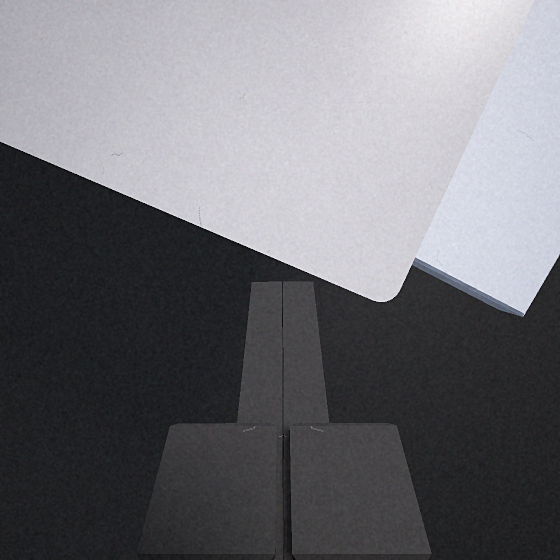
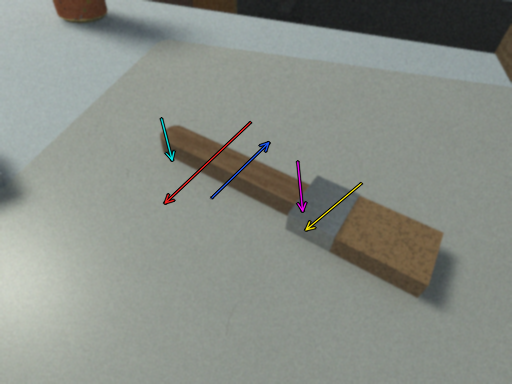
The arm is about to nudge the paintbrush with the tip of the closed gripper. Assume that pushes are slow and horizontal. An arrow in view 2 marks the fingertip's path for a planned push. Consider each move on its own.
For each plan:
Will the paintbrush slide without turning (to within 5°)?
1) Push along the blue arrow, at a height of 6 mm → No
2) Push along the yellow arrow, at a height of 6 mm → No
